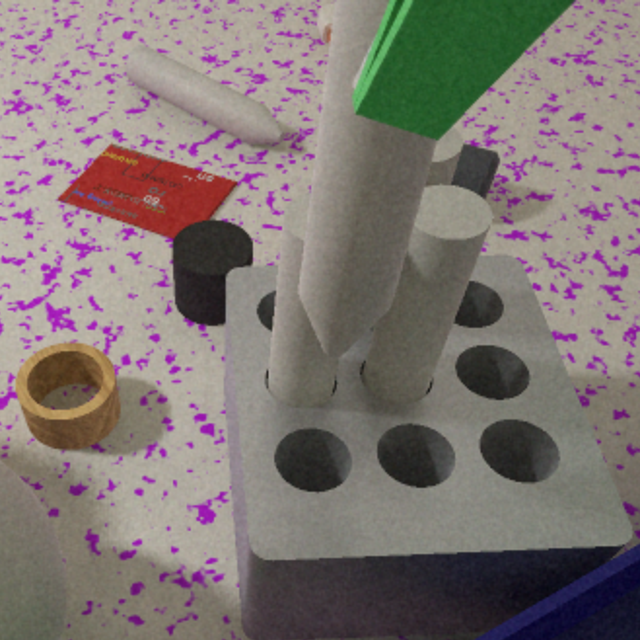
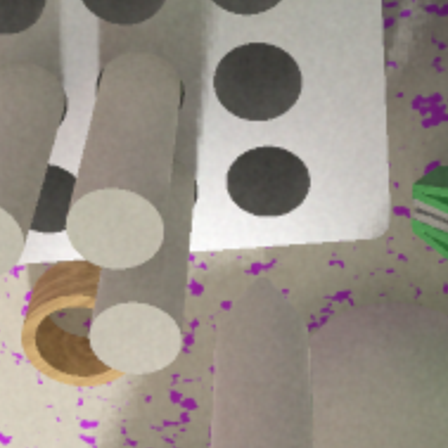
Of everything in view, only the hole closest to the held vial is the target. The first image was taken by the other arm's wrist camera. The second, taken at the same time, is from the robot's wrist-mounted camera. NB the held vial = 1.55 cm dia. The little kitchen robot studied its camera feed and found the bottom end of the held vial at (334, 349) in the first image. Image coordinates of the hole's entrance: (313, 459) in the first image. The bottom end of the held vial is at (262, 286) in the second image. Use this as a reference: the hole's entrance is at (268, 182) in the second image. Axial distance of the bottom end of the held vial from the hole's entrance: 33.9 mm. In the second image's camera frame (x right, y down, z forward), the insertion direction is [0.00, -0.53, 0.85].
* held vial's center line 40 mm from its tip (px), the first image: (374, 146)
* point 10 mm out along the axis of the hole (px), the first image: (318, 432)
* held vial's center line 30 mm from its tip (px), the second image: (262, 404)
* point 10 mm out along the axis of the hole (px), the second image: (268, 210)
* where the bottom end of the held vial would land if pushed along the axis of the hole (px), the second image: (262, 182)
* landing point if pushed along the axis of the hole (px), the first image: (313, 455)
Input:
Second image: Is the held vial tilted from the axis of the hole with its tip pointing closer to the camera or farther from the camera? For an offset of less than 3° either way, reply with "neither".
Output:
neither
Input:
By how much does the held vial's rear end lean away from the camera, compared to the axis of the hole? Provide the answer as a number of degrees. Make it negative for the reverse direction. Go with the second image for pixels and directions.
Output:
0
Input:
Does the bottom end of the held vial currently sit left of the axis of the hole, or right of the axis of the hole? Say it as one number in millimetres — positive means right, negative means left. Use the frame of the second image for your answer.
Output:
-1
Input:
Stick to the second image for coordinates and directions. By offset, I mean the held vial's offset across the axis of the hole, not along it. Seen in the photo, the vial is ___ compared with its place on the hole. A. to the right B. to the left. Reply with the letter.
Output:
B
